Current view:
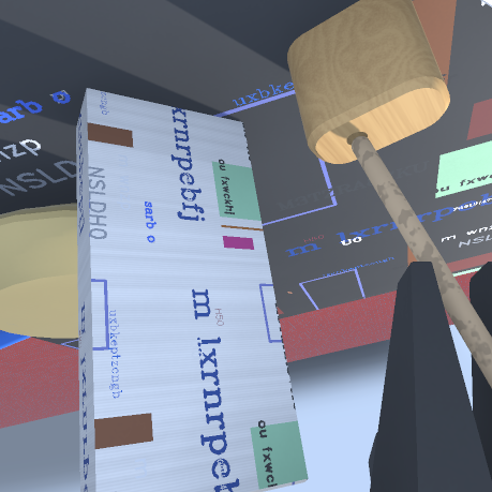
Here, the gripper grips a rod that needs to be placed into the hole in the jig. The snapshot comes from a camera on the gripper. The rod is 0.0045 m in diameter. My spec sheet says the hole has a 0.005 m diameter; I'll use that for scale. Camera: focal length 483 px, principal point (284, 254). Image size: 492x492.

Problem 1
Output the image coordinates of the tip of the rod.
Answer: (357, 139)
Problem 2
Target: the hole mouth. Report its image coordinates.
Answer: (357, 138)
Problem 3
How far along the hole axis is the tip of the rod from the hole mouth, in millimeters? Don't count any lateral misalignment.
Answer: 0.2 mm
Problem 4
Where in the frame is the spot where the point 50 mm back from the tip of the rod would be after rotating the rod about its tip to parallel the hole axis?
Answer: (418, 349)
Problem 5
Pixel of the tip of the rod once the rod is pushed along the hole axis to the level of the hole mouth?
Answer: (357, 138)
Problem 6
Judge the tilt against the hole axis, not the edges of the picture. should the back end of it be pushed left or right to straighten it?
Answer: left
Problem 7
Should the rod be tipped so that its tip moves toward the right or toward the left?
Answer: Its tip should move toward the right.
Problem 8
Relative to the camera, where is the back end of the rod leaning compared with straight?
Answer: Toward the camera
